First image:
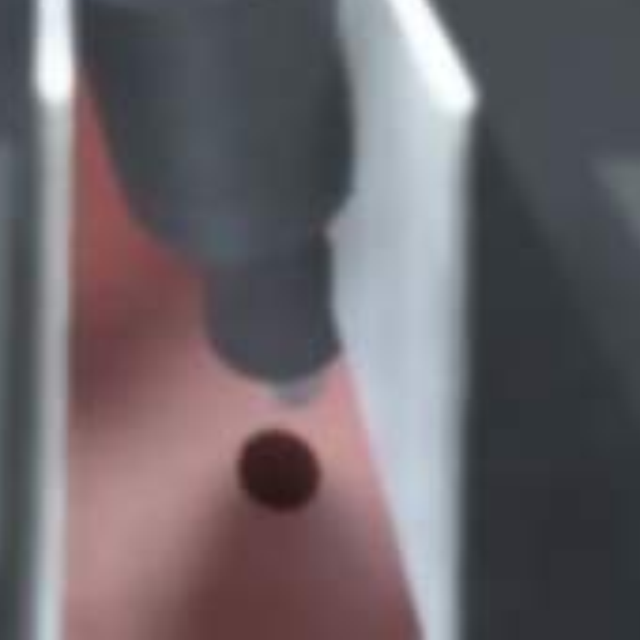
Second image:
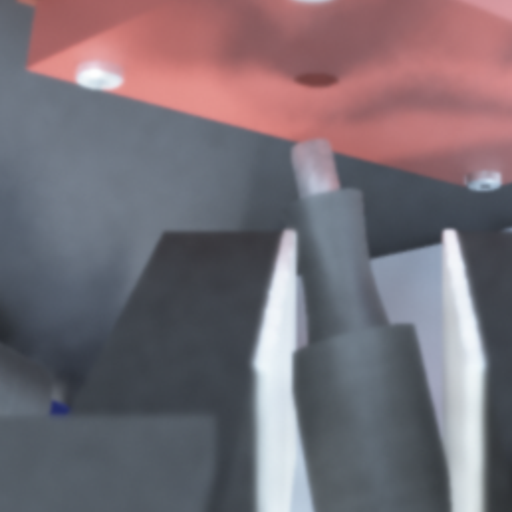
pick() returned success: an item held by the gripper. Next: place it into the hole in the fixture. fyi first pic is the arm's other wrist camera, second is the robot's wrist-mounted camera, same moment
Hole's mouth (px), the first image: (278, 469)
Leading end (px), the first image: (295, 375)
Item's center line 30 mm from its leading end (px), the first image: (202, 15)
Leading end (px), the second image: (310, 145)
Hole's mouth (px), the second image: (316, 80)
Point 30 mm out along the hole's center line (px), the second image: (308, 391)
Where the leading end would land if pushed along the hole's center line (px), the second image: (311, 85)
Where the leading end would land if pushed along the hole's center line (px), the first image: (286, 443)
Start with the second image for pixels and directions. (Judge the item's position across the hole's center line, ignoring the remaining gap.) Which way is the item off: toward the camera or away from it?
Away from the camera, 1.6 mm.
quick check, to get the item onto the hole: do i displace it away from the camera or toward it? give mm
toward the camera, 1.6 mm
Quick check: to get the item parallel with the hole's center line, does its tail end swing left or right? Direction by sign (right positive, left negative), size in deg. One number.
-13
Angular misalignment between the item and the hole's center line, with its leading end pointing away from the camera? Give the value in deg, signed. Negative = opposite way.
1
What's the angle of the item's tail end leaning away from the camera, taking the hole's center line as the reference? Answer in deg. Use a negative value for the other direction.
-1
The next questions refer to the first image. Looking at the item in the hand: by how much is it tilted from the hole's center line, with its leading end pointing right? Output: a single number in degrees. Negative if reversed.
13
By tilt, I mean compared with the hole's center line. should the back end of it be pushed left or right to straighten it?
right
